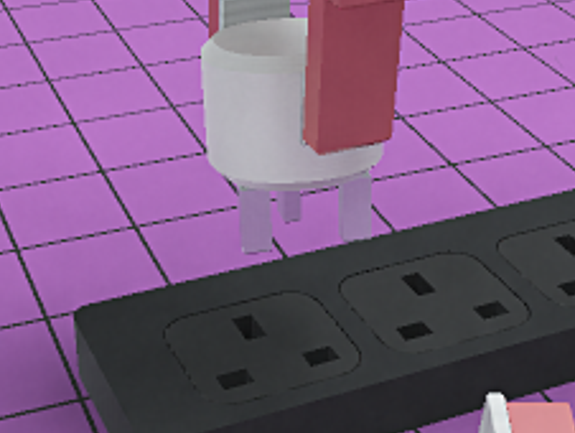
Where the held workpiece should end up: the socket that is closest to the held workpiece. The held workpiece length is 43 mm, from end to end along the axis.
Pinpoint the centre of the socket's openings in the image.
(261, 344)
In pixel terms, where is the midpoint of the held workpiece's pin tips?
(296, 228)
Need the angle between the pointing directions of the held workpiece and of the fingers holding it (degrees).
10°
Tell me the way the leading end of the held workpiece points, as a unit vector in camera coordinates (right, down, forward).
[0.05, 0.88, 0.47]
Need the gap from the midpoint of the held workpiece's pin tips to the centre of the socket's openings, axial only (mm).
31.4 mm
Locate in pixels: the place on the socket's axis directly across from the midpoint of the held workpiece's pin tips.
(263, 232)
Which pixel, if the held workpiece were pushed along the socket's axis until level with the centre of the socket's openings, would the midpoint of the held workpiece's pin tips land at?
(292, 339)
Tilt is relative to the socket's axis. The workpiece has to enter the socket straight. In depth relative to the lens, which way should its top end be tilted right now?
Toward the lens
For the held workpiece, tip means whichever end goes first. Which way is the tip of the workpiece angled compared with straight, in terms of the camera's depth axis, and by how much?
Toward the camera, 10°
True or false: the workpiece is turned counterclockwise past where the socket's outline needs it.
False
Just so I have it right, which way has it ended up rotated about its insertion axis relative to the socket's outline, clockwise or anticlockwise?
Clockwise
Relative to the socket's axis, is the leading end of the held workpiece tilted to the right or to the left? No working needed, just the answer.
right
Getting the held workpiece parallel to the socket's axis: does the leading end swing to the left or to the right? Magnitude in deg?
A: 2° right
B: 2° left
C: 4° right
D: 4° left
D
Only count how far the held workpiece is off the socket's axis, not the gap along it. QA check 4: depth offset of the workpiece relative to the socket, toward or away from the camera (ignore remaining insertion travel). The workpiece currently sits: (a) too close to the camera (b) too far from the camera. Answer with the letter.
b
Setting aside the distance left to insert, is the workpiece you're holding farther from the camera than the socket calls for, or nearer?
Farther
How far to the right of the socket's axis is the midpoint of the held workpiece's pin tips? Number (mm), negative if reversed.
7.2
